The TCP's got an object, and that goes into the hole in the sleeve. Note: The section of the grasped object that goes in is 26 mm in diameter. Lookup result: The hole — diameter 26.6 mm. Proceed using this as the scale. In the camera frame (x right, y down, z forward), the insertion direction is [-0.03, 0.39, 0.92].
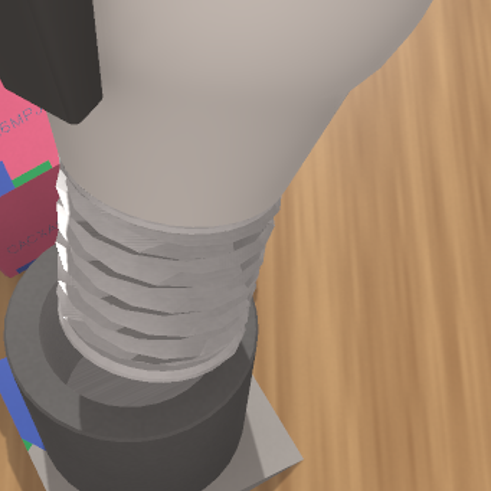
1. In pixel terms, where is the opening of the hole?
(131, 323)
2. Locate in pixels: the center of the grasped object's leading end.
(151, 315)
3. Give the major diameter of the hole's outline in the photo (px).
184 px
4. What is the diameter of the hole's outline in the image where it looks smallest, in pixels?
159 px
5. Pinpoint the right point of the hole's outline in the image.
(222, 314)
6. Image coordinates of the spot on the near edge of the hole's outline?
(139, 406)
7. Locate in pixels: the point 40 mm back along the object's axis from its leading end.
(194, 24)
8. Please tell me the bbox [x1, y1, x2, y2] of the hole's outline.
[38, 246, 223, 406]
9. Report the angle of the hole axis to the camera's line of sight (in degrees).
30°
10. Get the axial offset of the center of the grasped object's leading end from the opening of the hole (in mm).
6.4 mm
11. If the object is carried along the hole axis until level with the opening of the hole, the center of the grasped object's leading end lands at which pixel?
(152, 338)
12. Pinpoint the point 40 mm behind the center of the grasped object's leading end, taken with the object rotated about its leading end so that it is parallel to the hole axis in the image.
(133, 85)
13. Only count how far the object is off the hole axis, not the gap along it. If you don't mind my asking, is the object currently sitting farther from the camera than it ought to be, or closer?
closer
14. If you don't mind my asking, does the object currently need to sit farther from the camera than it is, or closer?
farther
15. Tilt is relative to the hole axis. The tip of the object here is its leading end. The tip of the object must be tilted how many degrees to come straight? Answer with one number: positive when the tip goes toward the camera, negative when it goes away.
-13°
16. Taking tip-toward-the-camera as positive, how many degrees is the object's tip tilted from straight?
13 degrees
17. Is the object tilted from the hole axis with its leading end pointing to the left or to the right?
Left
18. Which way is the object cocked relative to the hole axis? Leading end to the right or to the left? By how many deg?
Left, 9°
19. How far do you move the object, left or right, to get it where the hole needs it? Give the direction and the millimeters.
2.8 mm left
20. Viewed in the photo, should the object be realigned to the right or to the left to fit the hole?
Left
